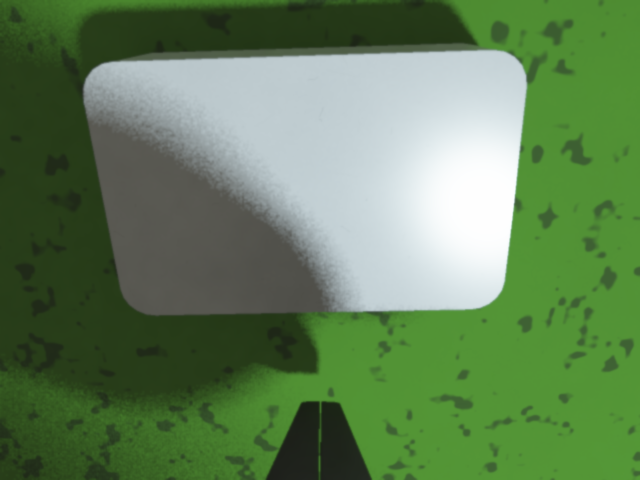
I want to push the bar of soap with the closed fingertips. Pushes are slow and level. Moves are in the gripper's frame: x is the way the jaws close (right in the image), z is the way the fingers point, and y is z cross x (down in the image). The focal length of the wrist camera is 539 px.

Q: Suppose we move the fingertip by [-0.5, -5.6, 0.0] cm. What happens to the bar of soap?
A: It slides along with almost no turn.
